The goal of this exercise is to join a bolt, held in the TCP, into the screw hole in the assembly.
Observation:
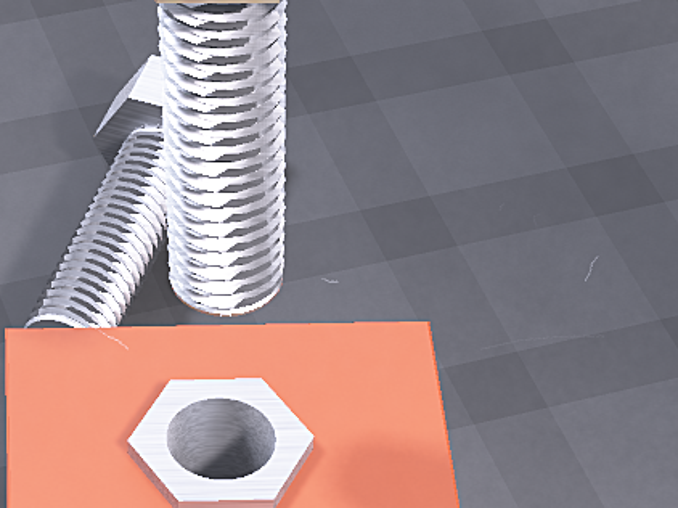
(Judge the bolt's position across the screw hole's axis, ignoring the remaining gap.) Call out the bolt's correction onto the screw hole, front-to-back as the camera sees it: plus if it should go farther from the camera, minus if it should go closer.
-1.1 mm

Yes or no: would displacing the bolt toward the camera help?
Yes

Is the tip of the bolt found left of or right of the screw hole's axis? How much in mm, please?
left, 0.7 mm

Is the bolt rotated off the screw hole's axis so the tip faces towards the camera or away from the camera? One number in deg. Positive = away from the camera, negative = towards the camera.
-1

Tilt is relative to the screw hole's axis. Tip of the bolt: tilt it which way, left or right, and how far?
3° to the left

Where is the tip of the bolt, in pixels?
(226, 279)

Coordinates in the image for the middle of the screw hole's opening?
(221, 438)

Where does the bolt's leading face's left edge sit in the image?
(174, 278)

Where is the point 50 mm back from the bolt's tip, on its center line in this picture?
(222, 42)

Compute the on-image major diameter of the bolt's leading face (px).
105 px

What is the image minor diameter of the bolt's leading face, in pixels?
72 px

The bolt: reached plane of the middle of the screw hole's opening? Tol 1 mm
no

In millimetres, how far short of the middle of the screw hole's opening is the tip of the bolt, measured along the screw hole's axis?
39.3 mm

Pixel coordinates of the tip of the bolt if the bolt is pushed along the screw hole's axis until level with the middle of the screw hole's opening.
(217, 433)

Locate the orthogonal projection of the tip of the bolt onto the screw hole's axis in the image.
(230, 284)
